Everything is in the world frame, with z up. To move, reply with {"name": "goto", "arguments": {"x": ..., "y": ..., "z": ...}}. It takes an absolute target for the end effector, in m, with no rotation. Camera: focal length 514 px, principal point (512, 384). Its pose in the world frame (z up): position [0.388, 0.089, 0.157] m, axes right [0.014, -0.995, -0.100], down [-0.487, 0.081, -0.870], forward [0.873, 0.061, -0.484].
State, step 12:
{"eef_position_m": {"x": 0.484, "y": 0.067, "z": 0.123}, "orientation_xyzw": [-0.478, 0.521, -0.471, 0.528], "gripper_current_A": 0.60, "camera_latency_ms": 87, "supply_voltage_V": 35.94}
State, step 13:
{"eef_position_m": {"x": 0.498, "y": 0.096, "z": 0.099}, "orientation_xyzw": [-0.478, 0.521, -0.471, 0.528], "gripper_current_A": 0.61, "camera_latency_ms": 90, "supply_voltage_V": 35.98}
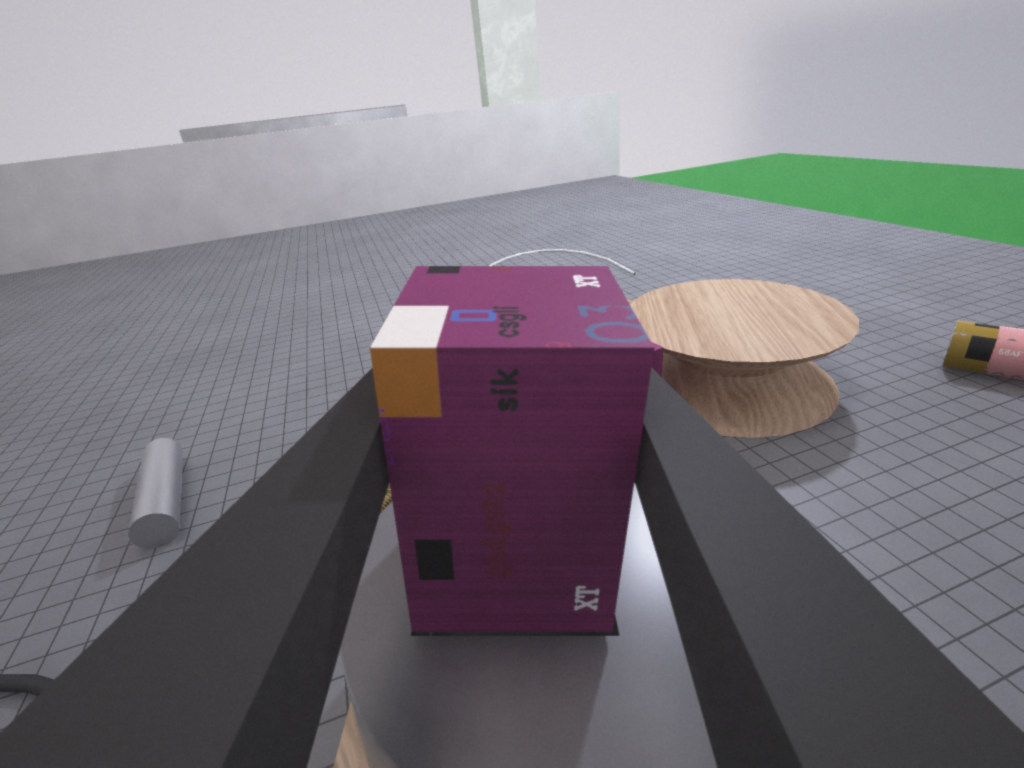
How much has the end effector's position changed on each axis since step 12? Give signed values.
{"x": 0.014, "y": 0.029, "z": -0.024}
